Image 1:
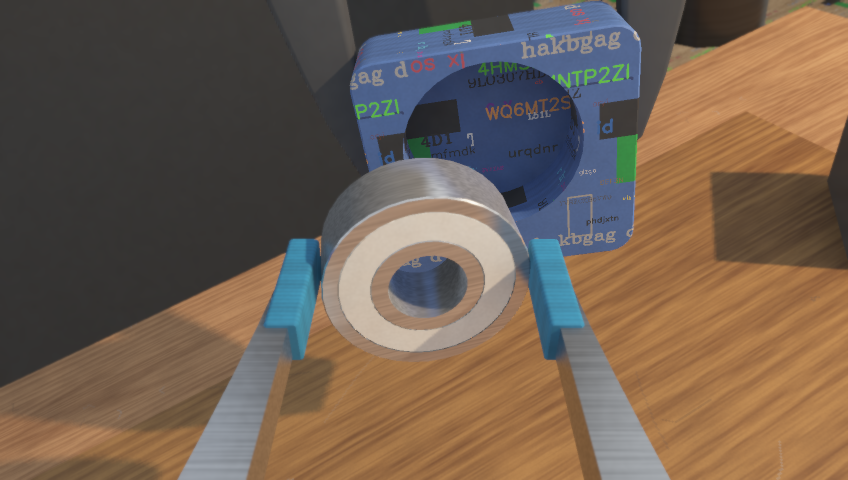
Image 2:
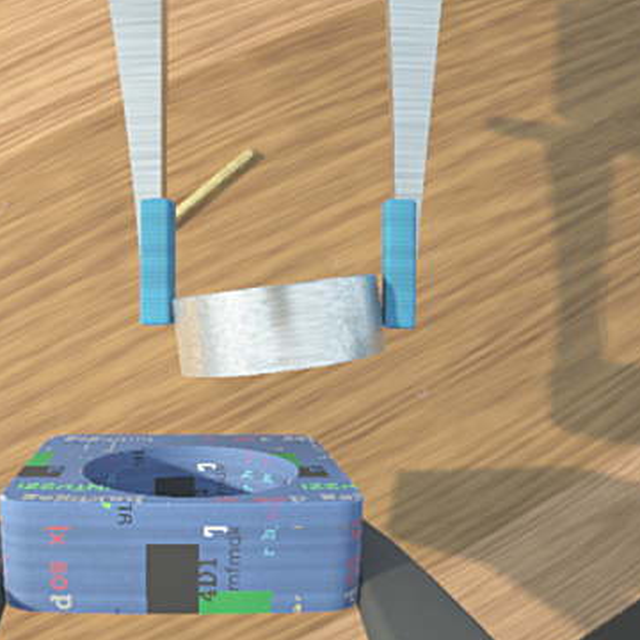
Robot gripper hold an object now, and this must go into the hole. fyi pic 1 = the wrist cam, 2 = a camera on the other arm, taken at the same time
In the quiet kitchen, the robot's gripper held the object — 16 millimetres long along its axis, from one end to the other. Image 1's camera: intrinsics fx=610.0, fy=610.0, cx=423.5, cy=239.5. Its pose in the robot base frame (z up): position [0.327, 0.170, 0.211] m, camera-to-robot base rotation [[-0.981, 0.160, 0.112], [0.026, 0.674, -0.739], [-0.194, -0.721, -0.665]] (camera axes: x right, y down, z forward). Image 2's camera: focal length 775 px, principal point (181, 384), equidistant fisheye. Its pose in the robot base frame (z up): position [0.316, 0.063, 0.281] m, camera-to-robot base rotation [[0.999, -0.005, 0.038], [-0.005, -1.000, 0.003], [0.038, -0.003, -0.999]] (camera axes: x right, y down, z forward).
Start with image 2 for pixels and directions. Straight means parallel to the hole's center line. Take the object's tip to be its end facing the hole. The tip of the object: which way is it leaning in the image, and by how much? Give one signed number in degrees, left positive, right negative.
-8°
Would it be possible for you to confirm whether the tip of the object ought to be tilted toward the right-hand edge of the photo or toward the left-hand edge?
It ought to be tilted toward the left-hand edge.
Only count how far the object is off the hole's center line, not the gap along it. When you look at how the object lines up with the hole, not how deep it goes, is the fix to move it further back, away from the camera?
No
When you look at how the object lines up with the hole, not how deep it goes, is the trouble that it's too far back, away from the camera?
Yes
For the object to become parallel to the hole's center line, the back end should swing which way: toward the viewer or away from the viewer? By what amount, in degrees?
toward, 1°
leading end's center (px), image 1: (418, 243)
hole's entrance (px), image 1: (492, 150)
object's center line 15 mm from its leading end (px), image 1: (427, 285)
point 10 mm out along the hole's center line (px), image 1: (496, 170)
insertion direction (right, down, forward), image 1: [0.00, -0.57, 0.82]
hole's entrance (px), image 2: (190, 468)
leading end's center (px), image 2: (283, 360)
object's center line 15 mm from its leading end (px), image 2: (274, 290)
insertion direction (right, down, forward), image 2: [0.00, 0.99, 0.13]
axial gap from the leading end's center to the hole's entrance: 21.1 mm
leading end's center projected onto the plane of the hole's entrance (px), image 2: (281, 457)
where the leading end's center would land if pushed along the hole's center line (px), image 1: (418, 196)
